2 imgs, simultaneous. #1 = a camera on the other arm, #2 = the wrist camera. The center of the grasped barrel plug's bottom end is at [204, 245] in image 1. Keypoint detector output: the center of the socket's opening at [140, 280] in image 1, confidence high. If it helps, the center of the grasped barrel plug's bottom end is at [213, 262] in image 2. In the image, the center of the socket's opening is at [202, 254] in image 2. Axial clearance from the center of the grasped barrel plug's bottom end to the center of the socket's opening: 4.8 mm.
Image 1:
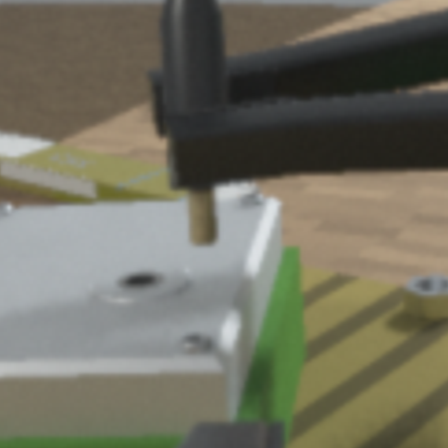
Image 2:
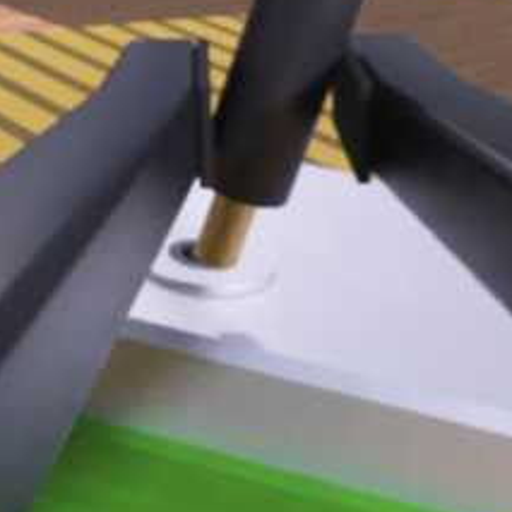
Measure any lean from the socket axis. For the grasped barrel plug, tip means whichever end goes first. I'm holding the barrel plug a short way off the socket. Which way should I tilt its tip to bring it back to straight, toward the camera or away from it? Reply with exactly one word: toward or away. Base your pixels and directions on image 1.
away
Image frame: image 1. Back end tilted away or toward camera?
away
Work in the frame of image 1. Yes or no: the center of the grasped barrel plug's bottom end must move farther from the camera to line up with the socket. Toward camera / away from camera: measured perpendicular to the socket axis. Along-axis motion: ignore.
no
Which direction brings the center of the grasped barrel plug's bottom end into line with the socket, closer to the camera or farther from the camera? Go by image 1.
closer
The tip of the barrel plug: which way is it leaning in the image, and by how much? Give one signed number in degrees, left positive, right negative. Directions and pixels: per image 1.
1.5°
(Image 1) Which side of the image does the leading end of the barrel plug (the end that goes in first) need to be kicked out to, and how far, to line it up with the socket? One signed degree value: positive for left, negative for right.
-1.5°
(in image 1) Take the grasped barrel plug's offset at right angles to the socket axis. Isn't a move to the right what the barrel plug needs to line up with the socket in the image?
No
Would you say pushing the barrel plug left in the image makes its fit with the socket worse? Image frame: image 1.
No
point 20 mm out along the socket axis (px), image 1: [129, 176]
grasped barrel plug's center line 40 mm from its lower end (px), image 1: [192, 28]
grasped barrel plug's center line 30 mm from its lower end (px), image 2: [294, 38]
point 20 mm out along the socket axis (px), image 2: [222, 112]
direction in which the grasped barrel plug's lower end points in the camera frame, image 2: [-0.32, 0.91, 0.26]
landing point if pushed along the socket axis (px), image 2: [208, 298]
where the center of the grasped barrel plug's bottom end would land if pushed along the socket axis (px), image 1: [206, 269]
